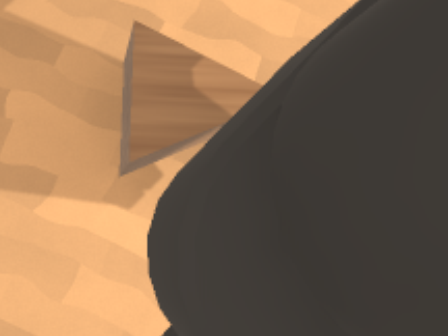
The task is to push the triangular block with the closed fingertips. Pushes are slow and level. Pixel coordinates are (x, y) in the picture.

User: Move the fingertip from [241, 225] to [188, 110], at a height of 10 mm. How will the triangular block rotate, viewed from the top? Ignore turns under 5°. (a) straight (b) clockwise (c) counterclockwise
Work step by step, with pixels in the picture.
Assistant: In the picture, it goes mostly up.
The center of mass is at [172, 107]. Projected to the push's height, it's at [167, 114].
The push's line passes right of the center of mass.
Pushing up, right of the center of mass, turns it counterclockwise.
Answer: c
